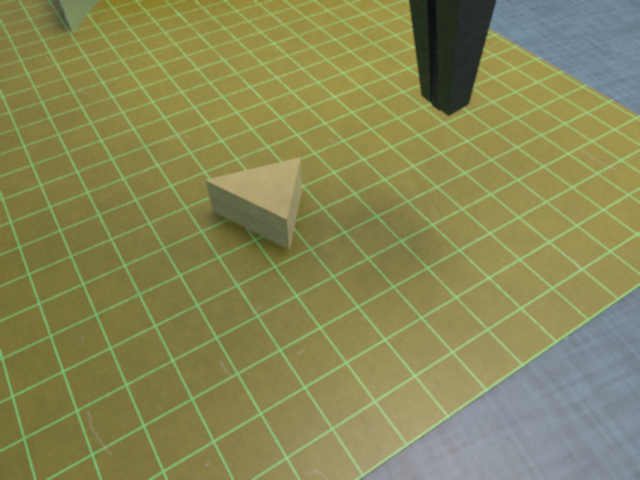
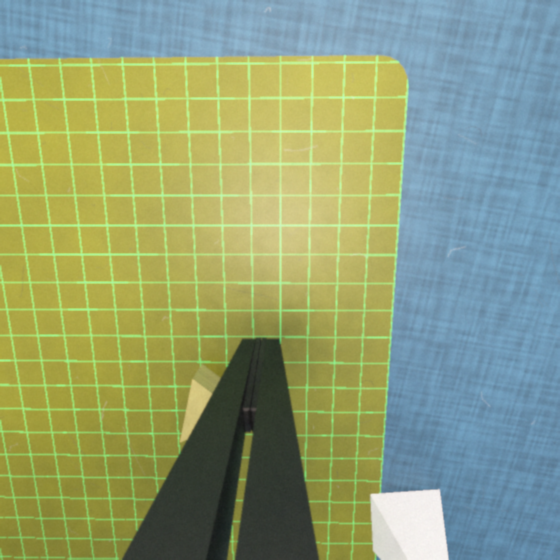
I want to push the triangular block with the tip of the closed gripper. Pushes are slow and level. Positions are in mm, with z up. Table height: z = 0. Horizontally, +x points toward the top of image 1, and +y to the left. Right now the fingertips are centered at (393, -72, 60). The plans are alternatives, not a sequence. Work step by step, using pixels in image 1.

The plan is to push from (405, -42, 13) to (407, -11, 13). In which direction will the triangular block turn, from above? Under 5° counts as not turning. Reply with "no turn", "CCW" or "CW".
Center of mass: (266, 200)
Path: (358, 176) to (290, 173)
Looking along the push, its line passes 15 mm right of the center of mass.
Pushing on the right turns it counterclockwise.
Answer: CCW

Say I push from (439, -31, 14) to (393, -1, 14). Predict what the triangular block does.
Center of mass: (266, 200)
Path: (332, 127) to (264, 193)
The line of the push goes through the center of mass.
The fingertip meets that side 42° from head-on, so it slides along it, and the force ends up left of the center of mass.
That turns it clockwise.
Answer: It slides, and turns clockwise by about 15° (seen from above).

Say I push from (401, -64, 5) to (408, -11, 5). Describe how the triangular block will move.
Center of mass: (266, 200)
Path: (403, 194) to (291, 185)
Looking along the push, its line passes 16 mm right of the center of mass.
Pushing on the right turns it counterclockwise.
Answer: It slides, and turns counterclockwise by about 35° (seen from above).

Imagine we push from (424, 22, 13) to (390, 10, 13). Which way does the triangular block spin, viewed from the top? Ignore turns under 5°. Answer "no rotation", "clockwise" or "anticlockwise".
Center of mass: (266, 200)
Path: (222, 150) to (240, 201)
Looking along the push, its line passes 11 mm right of the center of mass.
Pushing on the right turns it counterclockwise.
Answer: anticlockwise

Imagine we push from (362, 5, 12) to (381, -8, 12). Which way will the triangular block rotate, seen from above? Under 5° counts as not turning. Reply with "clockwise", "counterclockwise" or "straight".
Center of mass: (266, 200)
Path: (245, 250) to (279, 215)
Looking along the push, its line passes 12 mm right of the center of mass.
Pushing on the right turns it counterclockwise.
Answer: counterclockwise

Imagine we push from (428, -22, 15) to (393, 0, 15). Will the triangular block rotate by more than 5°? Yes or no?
Center of mass: (266, 200)
Path: (313, 141) to (262, 191)
Looking along the push, its line passes 1 mm right of the center of mass.
The fingertip meets that side 52° from head-on, so it slides along it, and the force ends up left of the center of mass.
That turns it clockwise.
Answer: Yes

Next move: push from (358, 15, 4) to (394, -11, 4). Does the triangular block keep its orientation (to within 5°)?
Center of mass: (266, 200)
Path: (224, 270) to (288, 207)
Looking along the push, its line passes 7 mm right of the center of mass.
Pushing on the right turns it counterclockwise.
Answer: No.
